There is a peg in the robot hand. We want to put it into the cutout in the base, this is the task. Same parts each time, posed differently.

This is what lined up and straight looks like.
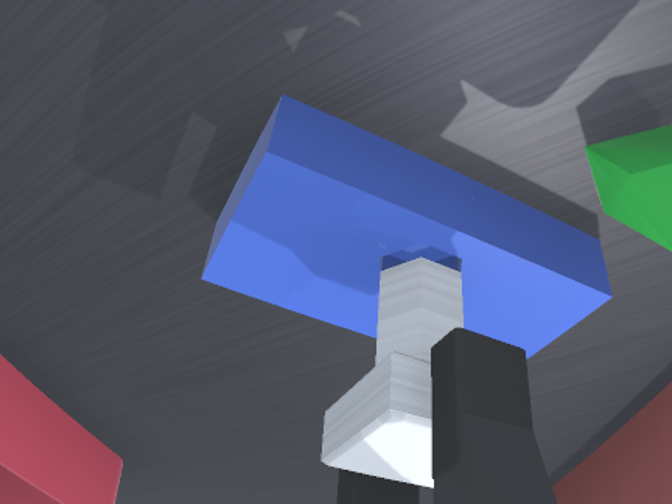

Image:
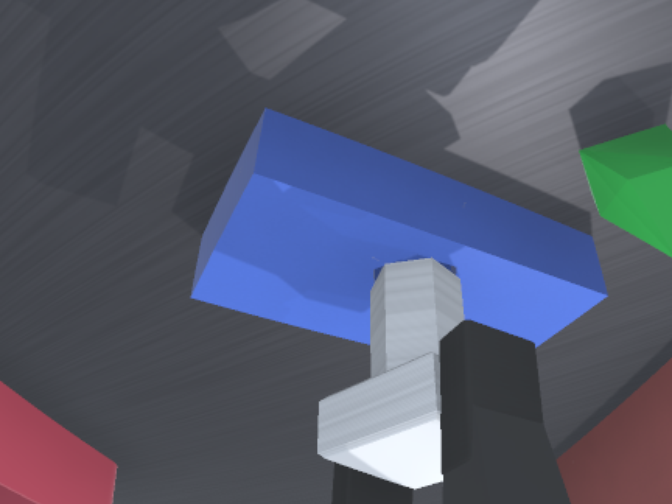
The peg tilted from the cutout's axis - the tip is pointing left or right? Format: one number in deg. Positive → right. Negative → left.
0.3
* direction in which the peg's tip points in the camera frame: [-0.05, -0.78, 0.62]

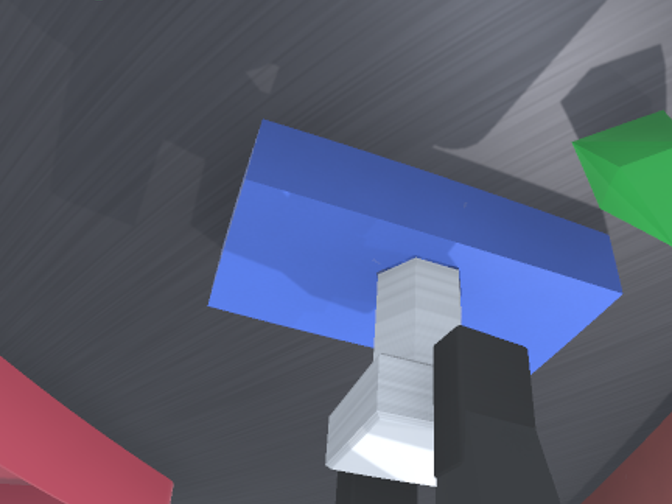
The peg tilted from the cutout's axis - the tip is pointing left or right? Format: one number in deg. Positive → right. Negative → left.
0.0
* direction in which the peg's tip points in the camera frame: [0.00, -0.77, 0.64]
